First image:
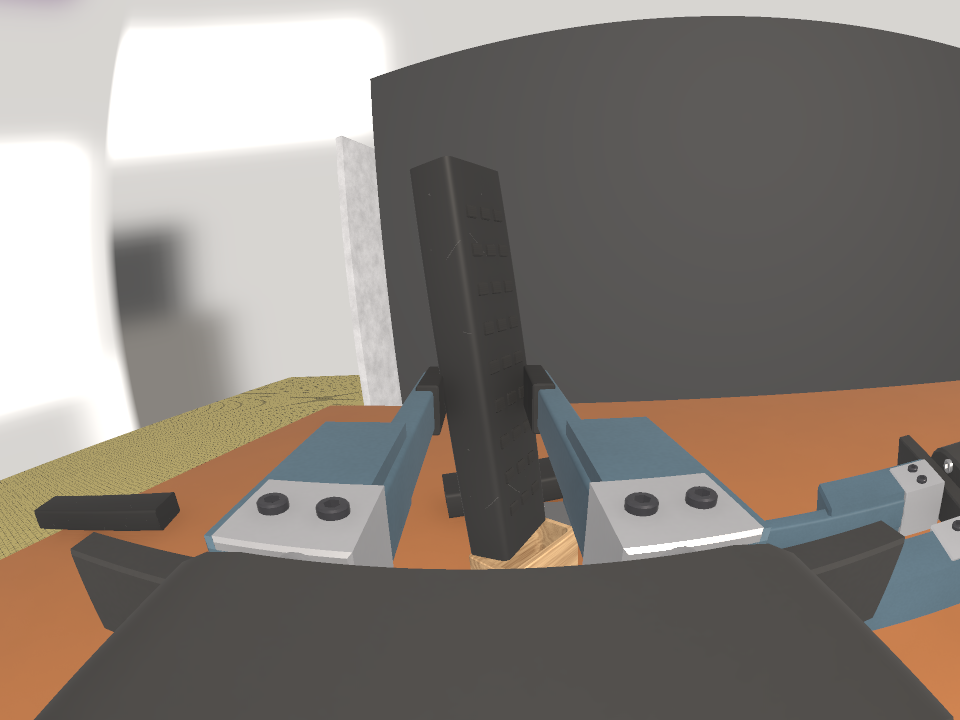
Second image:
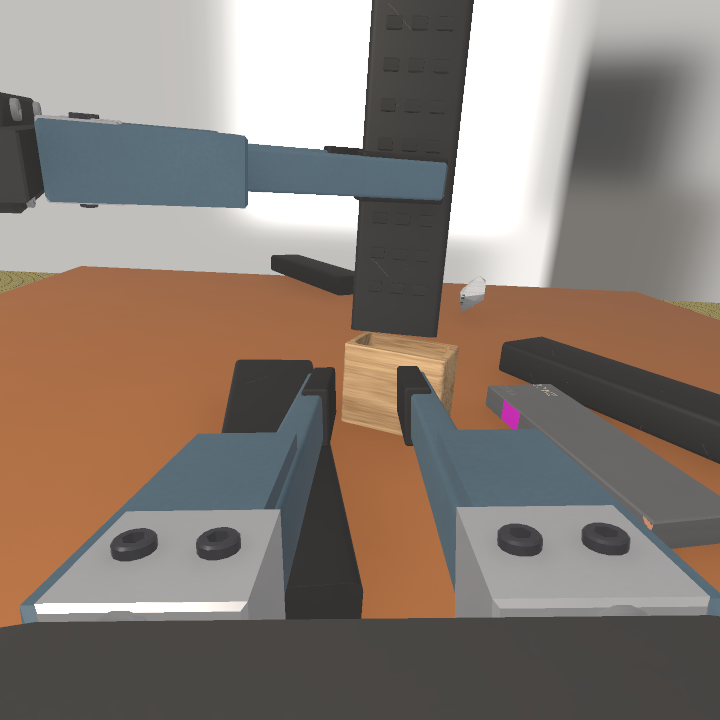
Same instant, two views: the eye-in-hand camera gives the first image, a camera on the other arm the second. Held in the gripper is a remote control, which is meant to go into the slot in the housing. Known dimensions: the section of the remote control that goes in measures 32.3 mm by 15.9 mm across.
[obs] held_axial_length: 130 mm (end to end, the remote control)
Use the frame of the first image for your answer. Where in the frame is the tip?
(510, 535)

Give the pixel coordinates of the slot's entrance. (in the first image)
(525, 542)

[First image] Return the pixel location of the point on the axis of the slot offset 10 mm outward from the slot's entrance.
(523, 519)

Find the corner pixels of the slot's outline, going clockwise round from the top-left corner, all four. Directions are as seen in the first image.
(476, 554), (536, 517), (570, 529), (511, 571)

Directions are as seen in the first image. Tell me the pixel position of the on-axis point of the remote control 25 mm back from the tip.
(501, 474)

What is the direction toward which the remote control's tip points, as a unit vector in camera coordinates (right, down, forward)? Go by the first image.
[0.15, 0.98, 0.13]

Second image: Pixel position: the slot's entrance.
(402, 344)

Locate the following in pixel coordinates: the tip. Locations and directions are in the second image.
(394, 329)

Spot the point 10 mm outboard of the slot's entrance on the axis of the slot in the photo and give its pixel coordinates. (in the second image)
(404, 319)

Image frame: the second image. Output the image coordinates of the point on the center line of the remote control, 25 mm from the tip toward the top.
(400, 263)

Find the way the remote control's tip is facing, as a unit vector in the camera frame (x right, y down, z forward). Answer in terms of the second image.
[-0.07, 0.96, 0.27]

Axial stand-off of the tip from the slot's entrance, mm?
4 mm

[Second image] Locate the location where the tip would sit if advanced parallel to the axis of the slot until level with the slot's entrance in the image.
(393, 340)

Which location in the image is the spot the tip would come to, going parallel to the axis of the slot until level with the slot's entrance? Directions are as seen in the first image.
(511, 545)

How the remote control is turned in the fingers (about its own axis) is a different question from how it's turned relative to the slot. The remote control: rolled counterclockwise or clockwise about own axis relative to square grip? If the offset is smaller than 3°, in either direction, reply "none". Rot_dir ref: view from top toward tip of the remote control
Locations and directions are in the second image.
Clockwise

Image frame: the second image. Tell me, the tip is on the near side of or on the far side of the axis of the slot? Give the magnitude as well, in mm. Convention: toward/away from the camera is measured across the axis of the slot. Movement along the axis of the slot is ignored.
4 mm to the far side

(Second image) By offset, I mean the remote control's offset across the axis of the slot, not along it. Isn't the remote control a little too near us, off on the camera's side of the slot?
No

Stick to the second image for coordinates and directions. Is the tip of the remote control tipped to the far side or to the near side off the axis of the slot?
Near side

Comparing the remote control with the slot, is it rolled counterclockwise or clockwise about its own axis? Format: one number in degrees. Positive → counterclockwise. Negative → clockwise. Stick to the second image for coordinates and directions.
14.8

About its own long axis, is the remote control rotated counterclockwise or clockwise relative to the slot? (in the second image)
Counterclockwise

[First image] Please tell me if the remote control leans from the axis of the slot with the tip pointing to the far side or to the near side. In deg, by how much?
1.5° to the near side
